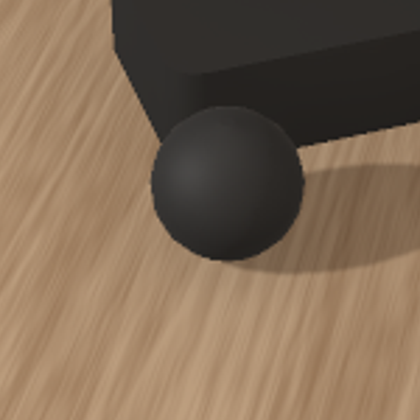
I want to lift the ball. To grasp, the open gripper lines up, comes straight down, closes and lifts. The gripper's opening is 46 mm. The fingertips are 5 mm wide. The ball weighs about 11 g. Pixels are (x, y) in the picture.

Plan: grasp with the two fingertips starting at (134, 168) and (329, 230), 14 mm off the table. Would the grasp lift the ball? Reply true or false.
true
